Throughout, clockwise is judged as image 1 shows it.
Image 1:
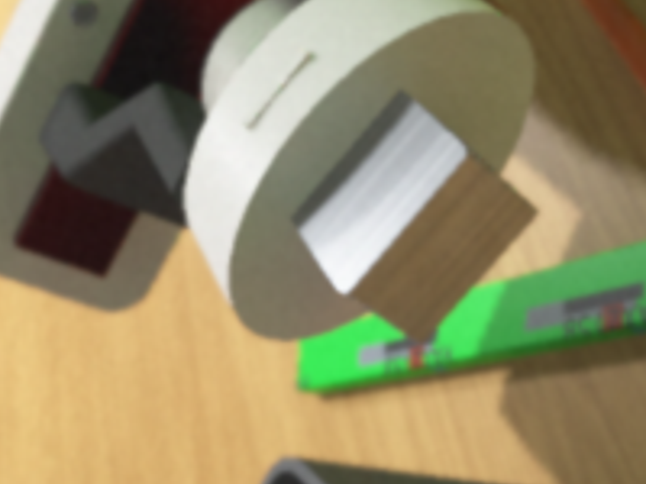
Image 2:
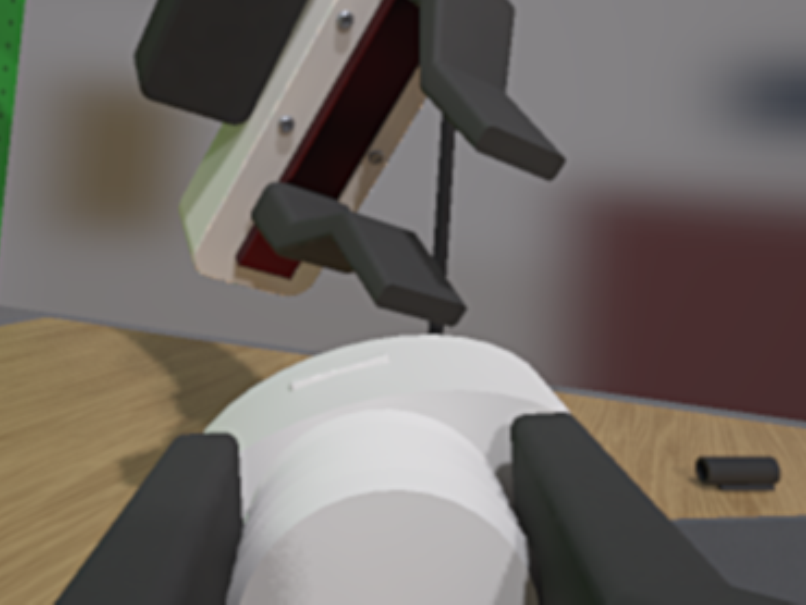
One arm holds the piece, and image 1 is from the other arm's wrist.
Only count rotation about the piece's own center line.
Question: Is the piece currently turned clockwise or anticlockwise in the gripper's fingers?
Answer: clockwise
